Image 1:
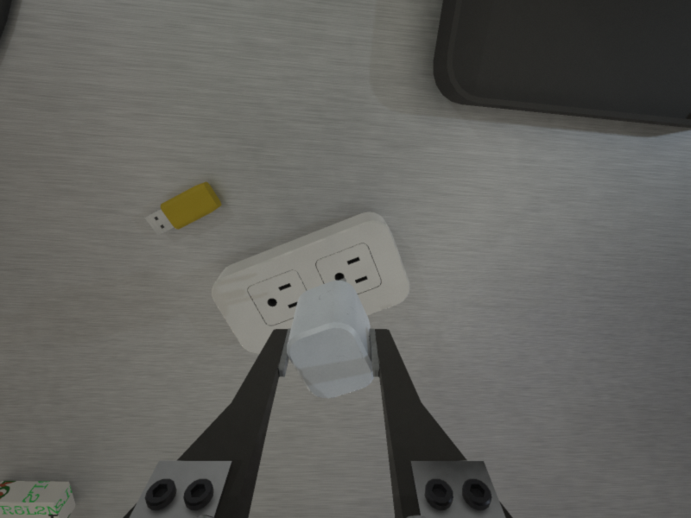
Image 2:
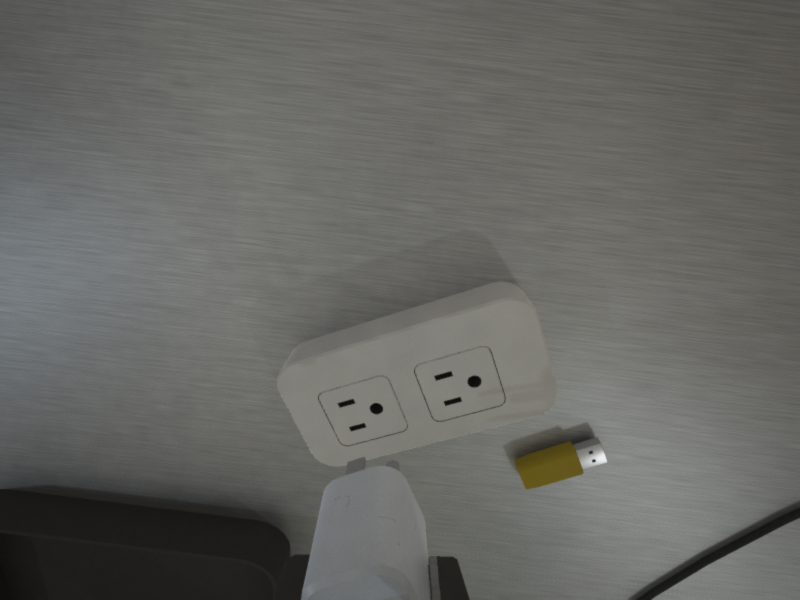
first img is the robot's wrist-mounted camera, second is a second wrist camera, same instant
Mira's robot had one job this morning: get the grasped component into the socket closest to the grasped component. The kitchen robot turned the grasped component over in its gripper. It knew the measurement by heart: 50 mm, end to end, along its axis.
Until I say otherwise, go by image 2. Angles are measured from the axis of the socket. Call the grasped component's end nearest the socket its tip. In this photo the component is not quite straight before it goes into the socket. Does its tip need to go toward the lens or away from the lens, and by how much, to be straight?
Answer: Toward the lens, 2°

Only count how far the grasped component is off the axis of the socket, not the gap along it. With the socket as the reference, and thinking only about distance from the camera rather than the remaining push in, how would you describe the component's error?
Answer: Further from the camera than the target

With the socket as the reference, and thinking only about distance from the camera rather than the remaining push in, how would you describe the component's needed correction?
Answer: Closer to the camera

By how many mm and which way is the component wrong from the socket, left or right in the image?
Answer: 8.8 mm right

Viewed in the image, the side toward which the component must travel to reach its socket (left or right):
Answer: Left

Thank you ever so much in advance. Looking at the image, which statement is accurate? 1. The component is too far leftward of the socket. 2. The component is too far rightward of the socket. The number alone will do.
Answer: 2

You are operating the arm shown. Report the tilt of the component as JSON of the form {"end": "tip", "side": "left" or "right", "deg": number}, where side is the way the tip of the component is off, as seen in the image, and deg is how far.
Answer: {"end": "tip", "side": "left", "deg": 3}
